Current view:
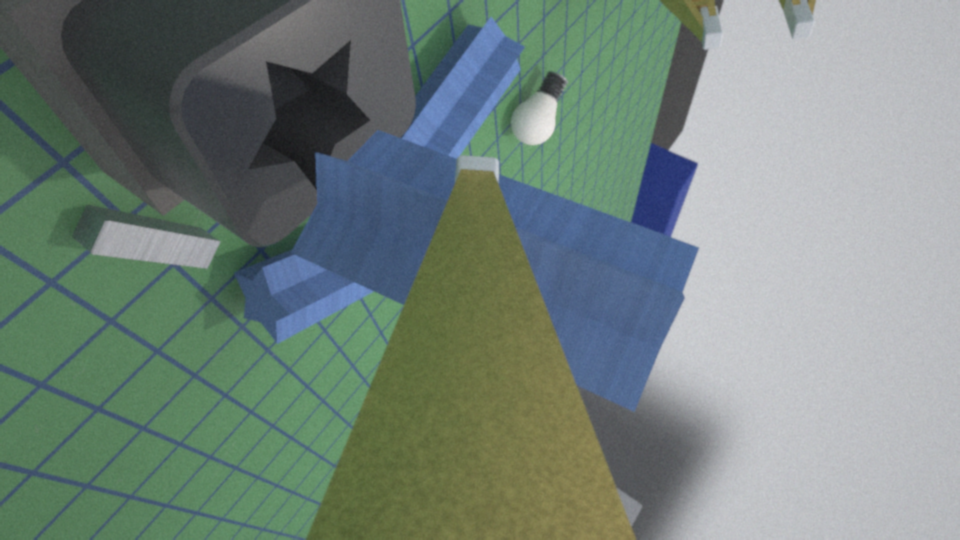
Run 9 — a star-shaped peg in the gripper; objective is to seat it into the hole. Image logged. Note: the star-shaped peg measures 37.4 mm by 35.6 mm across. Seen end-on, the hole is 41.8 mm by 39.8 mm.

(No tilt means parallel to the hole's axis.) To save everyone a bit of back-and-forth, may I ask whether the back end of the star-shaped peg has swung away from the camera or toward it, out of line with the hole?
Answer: Away
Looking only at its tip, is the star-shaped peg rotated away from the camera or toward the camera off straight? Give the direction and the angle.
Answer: Toward the camera, 5°
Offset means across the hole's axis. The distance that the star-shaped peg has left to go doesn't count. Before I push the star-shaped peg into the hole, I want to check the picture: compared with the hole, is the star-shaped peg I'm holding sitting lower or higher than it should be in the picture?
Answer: lower
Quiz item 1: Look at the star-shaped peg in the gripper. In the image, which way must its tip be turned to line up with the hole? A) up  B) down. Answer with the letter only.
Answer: A
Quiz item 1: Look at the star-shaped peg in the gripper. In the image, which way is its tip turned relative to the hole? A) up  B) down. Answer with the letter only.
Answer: B
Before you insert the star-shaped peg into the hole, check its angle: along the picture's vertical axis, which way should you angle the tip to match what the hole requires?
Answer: Up
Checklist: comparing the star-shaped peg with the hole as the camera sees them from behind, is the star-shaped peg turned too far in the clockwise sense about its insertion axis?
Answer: Yes
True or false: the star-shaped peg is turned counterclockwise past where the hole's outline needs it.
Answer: False
